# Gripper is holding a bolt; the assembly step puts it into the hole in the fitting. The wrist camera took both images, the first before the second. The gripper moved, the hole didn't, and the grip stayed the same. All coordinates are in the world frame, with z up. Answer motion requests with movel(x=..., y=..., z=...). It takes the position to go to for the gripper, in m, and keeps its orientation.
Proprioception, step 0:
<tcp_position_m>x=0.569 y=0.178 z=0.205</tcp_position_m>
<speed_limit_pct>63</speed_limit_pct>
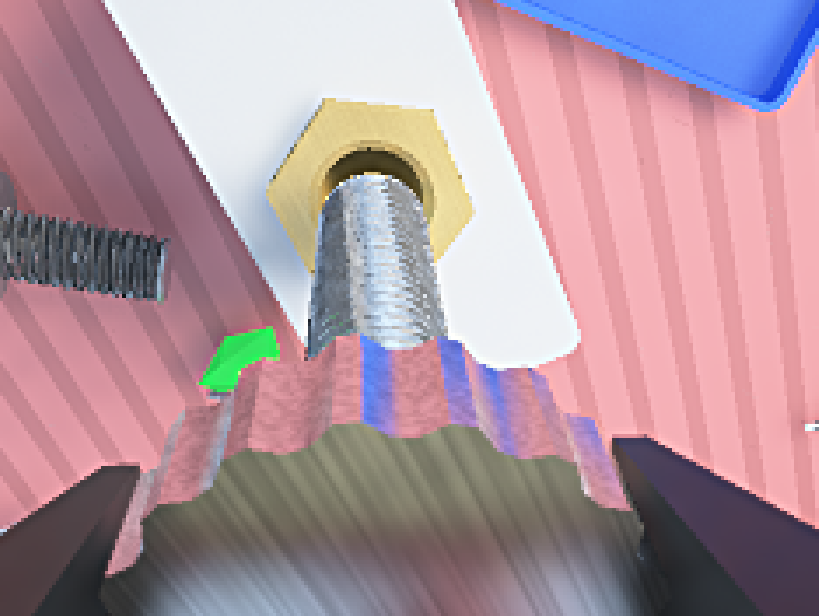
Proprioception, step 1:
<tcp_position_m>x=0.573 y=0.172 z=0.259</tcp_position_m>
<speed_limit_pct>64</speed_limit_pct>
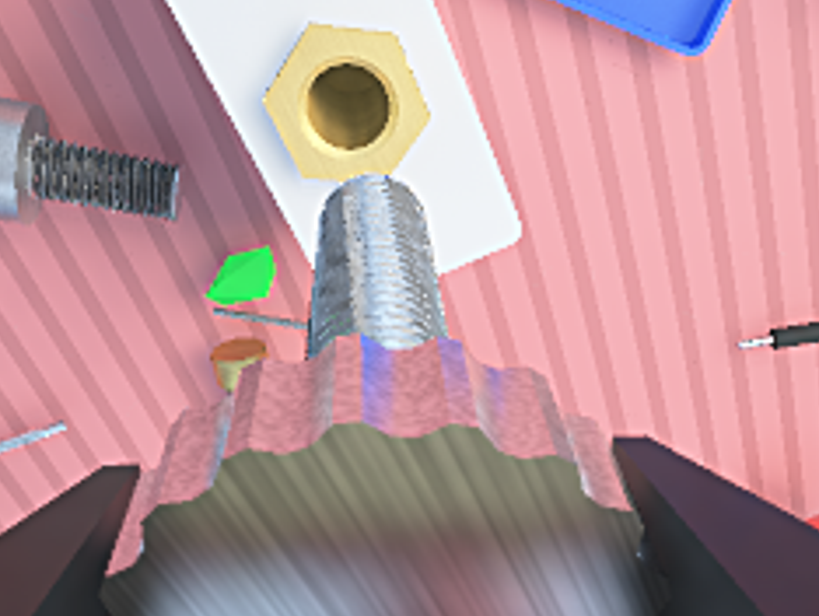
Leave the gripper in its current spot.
movel(x=0.573, y=0.172, z=0.259)

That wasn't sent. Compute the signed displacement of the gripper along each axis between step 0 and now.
x=0.004 y=-0.006 z=0.054

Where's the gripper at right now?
x=0.573 y=0.172 z=0.259
